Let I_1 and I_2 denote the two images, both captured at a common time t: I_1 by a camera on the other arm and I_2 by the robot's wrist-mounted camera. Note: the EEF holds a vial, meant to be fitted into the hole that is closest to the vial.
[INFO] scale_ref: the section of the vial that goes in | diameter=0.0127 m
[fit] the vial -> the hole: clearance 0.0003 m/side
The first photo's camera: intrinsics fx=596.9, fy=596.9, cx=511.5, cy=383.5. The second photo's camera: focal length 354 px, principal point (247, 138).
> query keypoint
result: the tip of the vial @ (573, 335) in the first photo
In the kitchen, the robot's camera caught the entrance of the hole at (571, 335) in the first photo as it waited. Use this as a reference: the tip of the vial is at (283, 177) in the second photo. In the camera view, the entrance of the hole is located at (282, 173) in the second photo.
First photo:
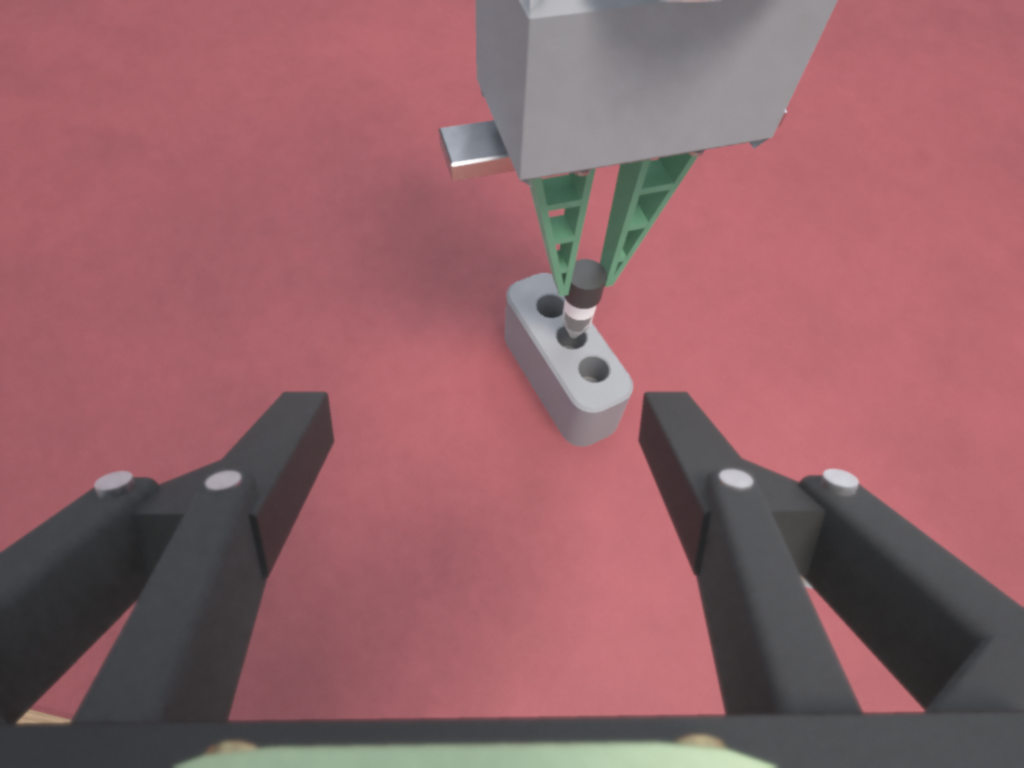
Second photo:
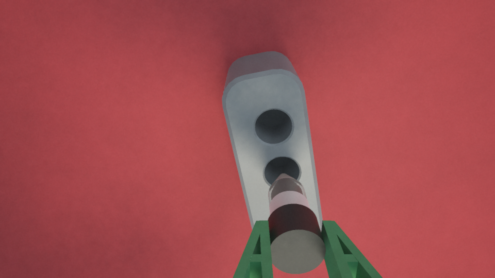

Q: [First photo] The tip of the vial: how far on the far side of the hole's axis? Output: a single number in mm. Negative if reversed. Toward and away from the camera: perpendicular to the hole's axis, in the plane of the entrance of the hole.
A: -1
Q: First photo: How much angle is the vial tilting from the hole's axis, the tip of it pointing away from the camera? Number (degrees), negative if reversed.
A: 0.0
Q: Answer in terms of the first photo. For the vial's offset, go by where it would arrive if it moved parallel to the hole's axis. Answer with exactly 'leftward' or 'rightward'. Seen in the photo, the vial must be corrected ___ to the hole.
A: leftward
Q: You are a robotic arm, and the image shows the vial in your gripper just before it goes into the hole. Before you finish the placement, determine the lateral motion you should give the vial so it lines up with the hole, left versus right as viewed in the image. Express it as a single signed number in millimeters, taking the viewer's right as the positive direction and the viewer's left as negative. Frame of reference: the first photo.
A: -1 mm
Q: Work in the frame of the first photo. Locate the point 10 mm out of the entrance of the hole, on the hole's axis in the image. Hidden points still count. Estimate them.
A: (574, 322)
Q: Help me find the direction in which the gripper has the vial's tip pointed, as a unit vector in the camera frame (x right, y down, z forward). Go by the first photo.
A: [-0.04, 0.51, 0.86]
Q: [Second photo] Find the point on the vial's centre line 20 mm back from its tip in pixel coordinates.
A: (289, 208)
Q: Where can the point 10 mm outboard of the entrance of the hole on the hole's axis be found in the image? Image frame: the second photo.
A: (284, 187)
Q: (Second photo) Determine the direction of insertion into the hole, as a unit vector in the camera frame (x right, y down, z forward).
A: [0.00, -0.40, 0.91]
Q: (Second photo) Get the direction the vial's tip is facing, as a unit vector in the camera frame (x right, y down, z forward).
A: [0.00, -0.40, 0.91]
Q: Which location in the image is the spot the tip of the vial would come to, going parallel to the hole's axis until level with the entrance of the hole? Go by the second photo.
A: (283, 175)
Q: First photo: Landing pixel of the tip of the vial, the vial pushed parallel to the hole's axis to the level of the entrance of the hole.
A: (573, 337)
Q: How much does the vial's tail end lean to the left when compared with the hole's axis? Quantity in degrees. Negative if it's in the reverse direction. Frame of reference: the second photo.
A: 0.0
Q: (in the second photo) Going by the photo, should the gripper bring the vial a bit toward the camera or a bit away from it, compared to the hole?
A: A bit toward the camera, 1 mm.
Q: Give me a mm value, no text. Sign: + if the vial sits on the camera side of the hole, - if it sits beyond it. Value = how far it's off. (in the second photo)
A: -1
